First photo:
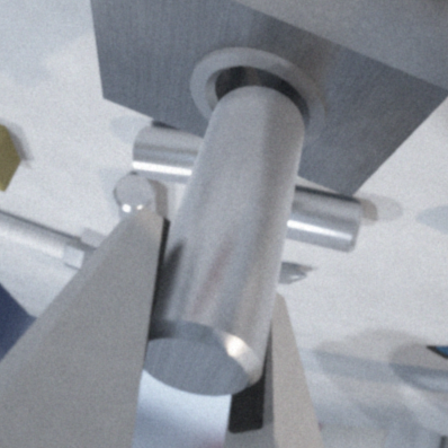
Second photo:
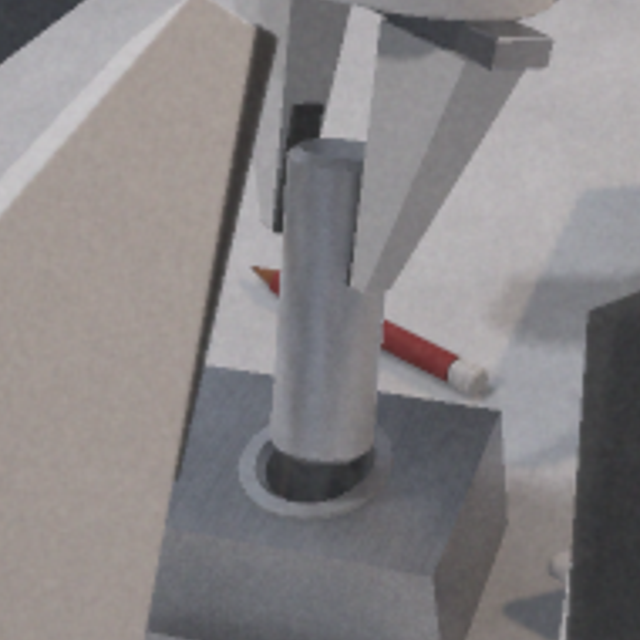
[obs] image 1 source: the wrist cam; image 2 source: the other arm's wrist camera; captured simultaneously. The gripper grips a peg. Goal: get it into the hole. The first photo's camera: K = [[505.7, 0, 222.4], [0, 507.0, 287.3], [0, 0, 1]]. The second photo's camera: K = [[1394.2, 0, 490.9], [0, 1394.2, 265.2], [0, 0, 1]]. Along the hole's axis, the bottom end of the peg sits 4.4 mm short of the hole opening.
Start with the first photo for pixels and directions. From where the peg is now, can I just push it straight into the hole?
No. Swing the peg's rear end 3° left and 21° away from the camera, pivoting on its leading end. Move the peg 2.1 mm left. Then guide it straight in.
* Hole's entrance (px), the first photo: (256, 107)
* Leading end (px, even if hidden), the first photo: (258, 124)
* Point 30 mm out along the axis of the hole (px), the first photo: (216, 212)
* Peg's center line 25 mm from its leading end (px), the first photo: (239, 193)
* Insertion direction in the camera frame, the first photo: [0.33, -0.90, 0.27]
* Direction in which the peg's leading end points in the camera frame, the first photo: [0.20, -0.78, 0.59]
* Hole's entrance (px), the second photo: (315, 459)
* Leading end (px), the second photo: (321, 446)
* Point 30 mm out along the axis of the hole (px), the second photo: (297, 357)
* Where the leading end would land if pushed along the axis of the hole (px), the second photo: (323, 460)
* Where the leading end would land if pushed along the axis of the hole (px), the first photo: (264, 110)
